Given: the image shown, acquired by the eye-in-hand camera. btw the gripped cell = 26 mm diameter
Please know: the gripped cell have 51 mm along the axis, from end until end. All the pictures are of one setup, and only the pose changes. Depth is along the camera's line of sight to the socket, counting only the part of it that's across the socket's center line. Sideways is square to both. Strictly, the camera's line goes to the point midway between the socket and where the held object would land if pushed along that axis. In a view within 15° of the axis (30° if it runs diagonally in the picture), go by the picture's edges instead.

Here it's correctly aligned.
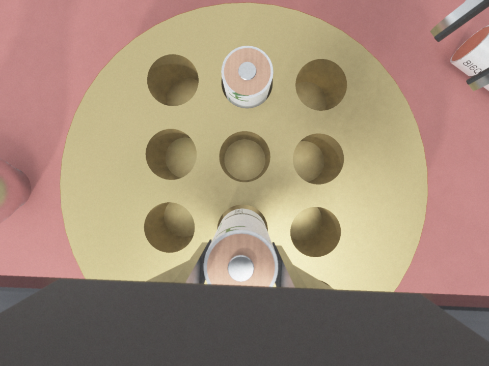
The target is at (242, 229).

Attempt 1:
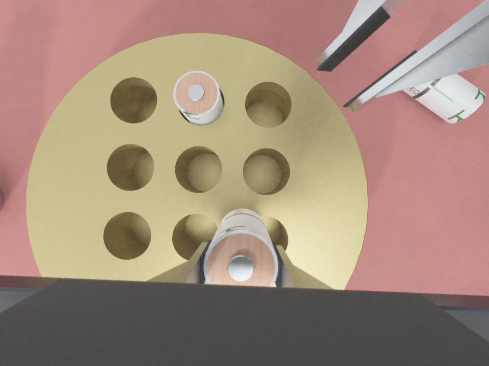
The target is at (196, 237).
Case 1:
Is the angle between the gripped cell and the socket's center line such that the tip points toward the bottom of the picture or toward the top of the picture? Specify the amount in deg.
Up, 3°
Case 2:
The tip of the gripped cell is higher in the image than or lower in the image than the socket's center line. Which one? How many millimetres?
Higher, 6.1 mm
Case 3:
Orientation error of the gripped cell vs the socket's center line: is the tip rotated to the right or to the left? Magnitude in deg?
0°
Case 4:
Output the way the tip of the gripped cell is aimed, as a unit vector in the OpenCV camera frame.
[0.00, -0.02, 1.00]

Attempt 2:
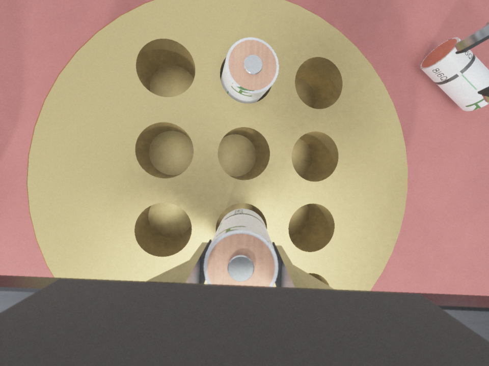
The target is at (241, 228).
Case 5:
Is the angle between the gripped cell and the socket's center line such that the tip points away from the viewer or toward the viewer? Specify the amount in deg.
Away, 7°
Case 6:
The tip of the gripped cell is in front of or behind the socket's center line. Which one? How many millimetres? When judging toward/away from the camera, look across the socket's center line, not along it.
Behind, 1.0 mm
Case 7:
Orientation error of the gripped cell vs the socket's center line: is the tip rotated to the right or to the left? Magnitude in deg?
Right, 8°
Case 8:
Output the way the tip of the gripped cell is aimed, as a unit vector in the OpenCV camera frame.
[0.00, -0.02, 1.00]

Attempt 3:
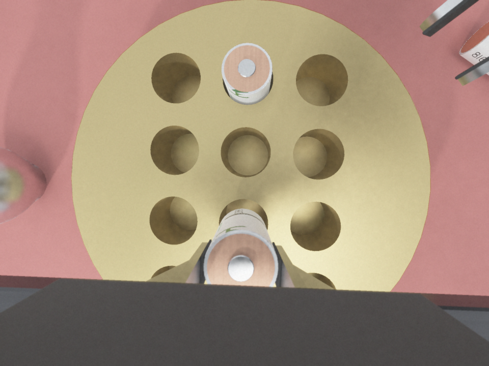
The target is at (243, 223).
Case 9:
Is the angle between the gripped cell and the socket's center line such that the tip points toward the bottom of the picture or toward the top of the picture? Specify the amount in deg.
Down, 1°
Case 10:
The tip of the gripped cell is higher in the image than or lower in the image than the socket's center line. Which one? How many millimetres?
Lower, 2.6 mm
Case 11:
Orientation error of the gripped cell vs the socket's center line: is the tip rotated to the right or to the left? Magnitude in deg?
Left, 3°
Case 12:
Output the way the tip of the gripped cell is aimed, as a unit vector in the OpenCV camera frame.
[0.00, -0.02, 1.00]

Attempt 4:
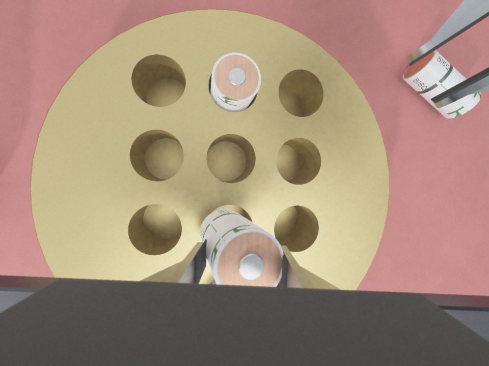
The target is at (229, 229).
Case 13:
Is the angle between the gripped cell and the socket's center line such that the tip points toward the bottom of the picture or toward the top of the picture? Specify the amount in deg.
0°
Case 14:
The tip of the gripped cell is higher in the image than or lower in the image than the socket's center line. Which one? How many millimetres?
Higher, 0.7 mm
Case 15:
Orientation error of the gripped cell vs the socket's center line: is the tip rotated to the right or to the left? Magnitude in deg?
Left, 6°
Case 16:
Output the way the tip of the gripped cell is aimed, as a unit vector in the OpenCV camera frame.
[-0.27, -0.02, 0.96]

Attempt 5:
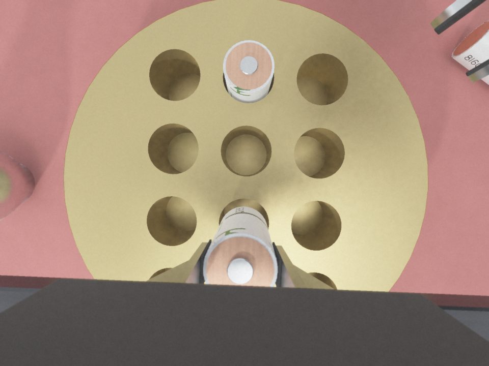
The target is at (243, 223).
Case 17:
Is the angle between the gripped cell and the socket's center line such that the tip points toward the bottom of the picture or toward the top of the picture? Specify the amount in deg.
Up, 2°
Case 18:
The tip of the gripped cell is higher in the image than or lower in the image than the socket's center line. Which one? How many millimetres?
Lower, 1.9 mm
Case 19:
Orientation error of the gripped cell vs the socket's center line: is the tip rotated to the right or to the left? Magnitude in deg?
Right, 1°
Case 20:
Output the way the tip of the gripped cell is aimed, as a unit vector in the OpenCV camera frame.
[0.02, -0.07, 1.00]

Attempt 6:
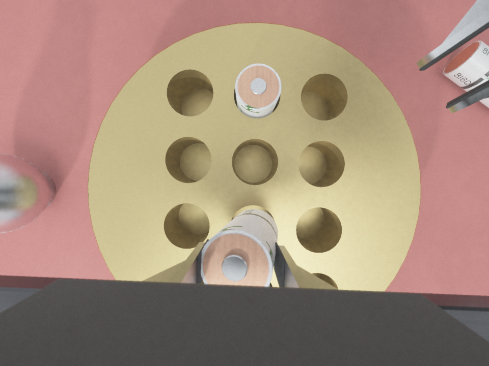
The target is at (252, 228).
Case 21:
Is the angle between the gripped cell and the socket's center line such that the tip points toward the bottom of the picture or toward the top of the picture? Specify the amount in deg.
0°
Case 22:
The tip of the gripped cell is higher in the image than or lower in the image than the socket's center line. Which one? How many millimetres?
Higher, 2.4 mm
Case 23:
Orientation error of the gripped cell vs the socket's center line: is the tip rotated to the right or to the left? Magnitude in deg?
Right, 10°
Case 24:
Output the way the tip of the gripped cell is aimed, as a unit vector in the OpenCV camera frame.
[0.17, -0.02, 0.99]

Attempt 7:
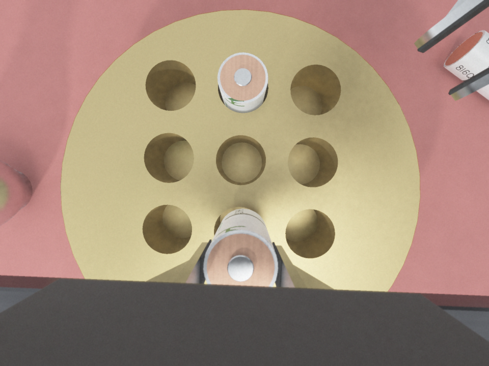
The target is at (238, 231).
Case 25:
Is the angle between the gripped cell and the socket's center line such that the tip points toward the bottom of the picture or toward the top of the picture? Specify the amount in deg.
0°
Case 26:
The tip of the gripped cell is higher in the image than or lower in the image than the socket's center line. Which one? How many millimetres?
Higher, 1.8 mm
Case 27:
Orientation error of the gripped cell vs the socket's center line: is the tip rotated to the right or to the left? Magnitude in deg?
0°
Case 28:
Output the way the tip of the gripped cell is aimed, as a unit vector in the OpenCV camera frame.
[0.01, -0.02, 1.00]
